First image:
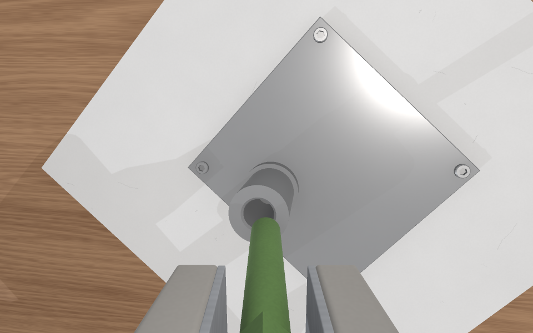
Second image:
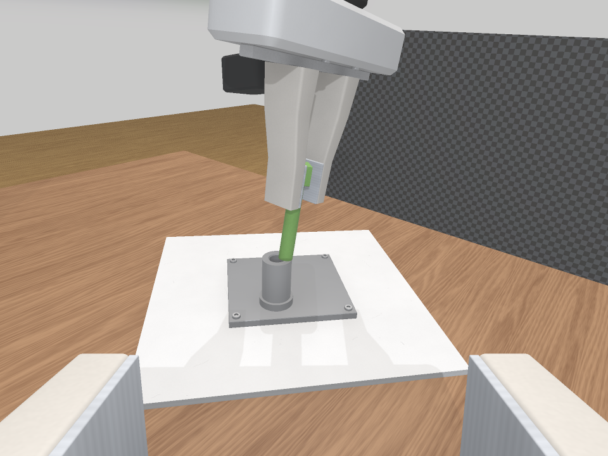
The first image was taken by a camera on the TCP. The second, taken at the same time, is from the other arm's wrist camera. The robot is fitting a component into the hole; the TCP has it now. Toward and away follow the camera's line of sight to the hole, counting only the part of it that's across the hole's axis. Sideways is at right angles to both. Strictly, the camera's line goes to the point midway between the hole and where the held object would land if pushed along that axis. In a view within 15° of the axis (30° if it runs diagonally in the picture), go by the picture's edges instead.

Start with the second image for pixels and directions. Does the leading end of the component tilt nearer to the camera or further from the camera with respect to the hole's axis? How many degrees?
Nearer, 5°

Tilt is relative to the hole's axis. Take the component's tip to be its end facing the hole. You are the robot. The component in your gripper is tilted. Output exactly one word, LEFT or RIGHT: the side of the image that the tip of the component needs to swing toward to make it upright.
RIGHT

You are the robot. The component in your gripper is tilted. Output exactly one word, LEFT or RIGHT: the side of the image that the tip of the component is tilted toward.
LEFT

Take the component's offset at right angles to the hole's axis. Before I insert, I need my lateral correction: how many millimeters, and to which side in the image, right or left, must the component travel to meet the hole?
6.1 mm, left

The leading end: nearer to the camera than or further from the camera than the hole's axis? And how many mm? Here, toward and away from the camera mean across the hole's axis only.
Nearer, 1.3 mm

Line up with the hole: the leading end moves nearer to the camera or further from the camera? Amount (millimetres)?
Further, 1.3 mm
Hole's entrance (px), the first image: (258, 214)
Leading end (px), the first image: (265, 230)
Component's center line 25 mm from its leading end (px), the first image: (265, 267)
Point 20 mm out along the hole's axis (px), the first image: (247, 236)
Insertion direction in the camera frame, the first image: [0.14, -0.18, 0.97]
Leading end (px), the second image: (285, 258)
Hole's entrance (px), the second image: (277, 258)
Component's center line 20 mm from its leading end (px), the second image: (289, 232)
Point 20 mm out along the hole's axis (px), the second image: (277, 233)
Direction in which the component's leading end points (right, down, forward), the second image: [-0.16, 0.93, 0.34]
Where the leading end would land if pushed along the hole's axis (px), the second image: (285, 259)
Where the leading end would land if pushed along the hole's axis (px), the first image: (266, 230)
